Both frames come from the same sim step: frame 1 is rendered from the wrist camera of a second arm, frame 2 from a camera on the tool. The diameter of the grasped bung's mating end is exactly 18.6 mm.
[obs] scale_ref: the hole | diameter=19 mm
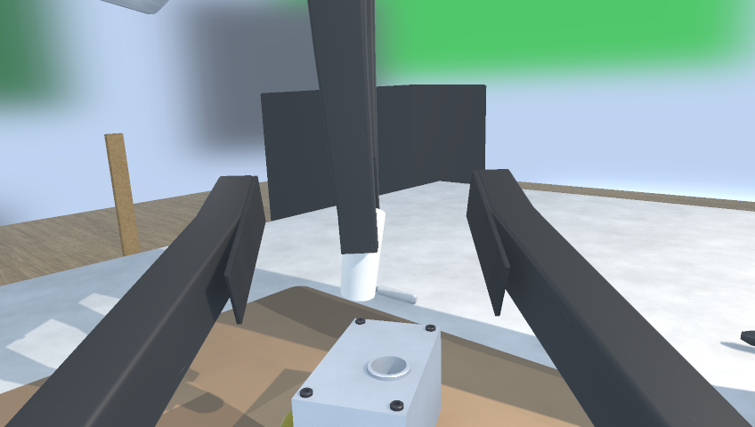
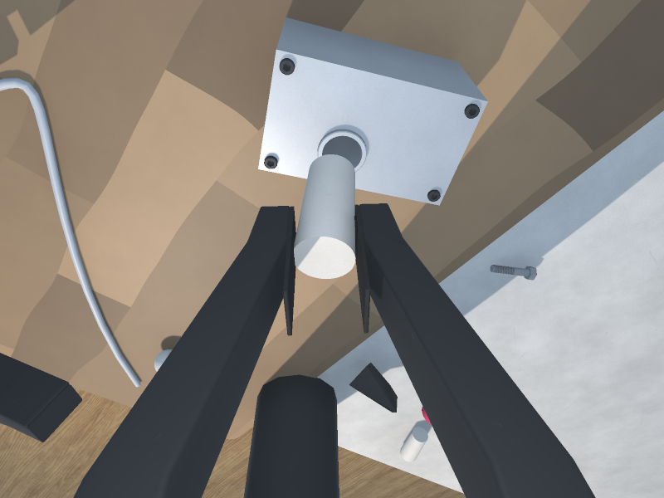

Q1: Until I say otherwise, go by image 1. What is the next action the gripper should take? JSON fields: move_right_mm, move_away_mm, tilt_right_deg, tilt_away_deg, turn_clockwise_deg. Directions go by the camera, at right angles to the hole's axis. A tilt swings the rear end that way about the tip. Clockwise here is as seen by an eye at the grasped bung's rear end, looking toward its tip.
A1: {"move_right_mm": 14.7, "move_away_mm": 4.2, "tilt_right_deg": -7, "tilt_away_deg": 5, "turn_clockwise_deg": 0}
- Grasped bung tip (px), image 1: (357, 293)
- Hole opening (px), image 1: (388, 364)
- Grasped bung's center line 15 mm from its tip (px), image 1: (360, 265)
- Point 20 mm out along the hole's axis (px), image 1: (387, 330)
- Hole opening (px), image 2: (342, 154)
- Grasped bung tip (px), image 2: (331, 173)
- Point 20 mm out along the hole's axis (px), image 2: (343, 176)
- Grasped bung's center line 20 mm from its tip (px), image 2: (328, 209)
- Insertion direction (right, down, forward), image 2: [-0.02, -0.63, 0.78]
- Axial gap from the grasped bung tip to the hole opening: 42.9 mm
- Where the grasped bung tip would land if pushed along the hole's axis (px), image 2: (330, 125)
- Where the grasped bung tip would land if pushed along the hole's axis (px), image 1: (361, 370)

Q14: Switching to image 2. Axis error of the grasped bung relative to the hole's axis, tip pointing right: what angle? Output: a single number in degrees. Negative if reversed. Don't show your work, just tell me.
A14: 4

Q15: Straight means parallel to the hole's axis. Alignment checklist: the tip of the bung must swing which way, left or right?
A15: left
